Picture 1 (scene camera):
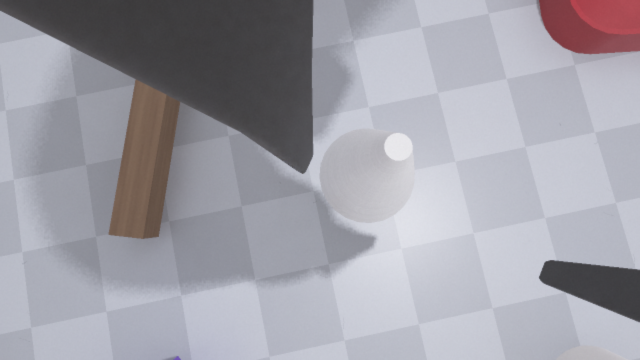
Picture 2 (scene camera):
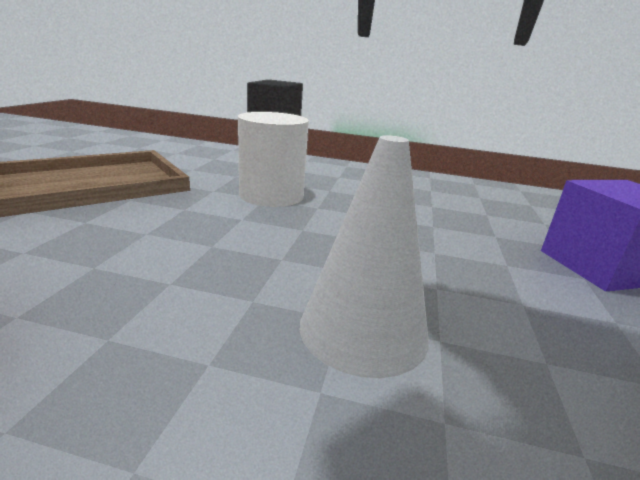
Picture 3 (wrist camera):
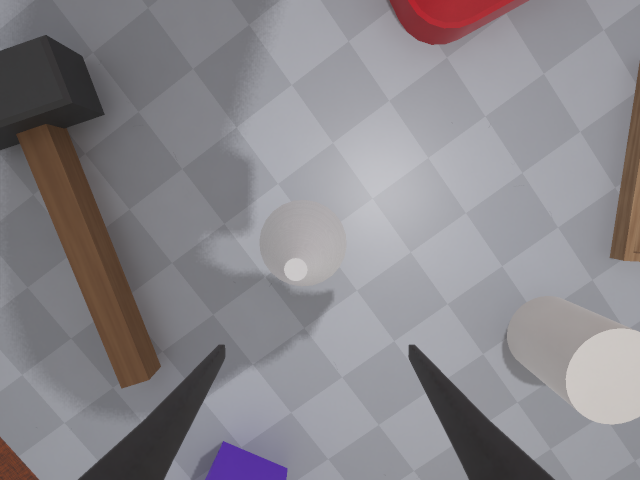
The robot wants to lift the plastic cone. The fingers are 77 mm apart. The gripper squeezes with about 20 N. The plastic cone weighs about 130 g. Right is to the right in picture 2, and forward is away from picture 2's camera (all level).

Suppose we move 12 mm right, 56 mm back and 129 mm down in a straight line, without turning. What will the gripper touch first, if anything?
The plastic cone
